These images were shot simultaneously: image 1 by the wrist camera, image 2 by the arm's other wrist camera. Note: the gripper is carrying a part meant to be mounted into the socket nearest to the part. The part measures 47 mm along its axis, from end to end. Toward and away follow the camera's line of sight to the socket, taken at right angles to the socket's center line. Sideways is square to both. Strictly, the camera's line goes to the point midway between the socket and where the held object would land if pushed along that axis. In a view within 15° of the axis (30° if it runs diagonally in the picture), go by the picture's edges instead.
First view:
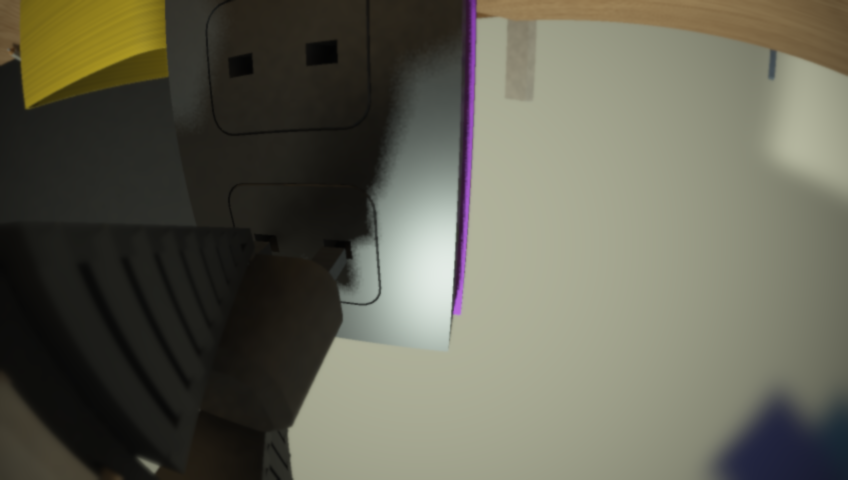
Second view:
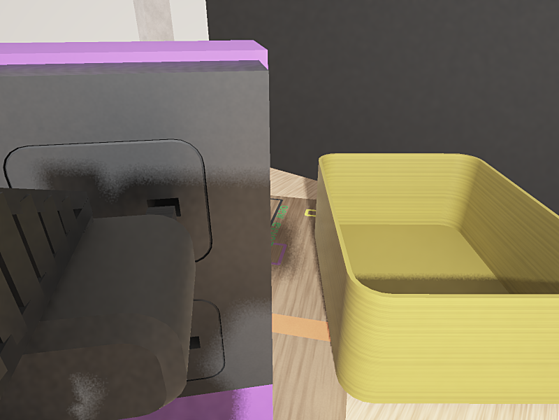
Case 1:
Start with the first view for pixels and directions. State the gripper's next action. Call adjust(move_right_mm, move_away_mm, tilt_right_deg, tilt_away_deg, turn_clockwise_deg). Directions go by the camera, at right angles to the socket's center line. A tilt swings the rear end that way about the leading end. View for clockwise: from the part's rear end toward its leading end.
adjust(0.0, 0.0, 0, 0, 0)
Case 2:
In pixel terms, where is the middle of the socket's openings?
(300, 246)
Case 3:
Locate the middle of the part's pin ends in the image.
(296, 250)
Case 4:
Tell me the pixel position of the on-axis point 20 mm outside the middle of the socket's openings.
(262, 288)
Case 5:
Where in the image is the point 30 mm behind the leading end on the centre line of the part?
(234, 323)
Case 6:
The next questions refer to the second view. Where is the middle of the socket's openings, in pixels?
(118, 211)
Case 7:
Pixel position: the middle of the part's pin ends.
(115, 216)
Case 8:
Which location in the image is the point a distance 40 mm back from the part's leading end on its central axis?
(49, 350)
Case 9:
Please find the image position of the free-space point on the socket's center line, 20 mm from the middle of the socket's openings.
(95, 259)
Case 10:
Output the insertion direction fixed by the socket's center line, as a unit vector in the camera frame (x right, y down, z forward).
[-0.16, -0.47, 0.87]
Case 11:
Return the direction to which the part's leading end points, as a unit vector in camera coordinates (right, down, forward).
[-0.15, -0.47, 0.87]
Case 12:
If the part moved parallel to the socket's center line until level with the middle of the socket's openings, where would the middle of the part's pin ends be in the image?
(117, 211)
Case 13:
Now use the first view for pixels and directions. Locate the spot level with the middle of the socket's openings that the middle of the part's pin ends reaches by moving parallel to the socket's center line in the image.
(300, 246)
